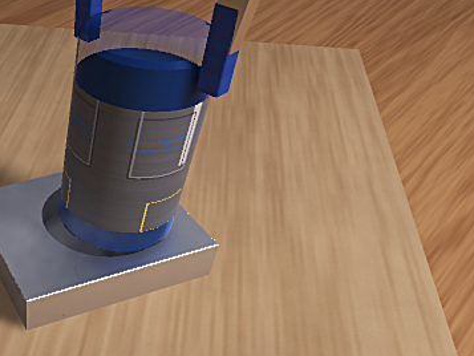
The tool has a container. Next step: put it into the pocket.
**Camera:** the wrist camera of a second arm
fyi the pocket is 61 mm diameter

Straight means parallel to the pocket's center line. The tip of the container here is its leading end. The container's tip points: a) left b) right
a

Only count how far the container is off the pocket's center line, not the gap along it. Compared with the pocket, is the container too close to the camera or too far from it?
Too close

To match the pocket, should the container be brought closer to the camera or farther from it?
Farther

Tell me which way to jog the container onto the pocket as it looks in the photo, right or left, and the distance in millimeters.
Left, 5.4 millimeters

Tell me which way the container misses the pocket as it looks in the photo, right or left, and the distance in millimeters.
Right, 5.4 millimeters

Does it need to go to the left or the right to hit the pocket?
left
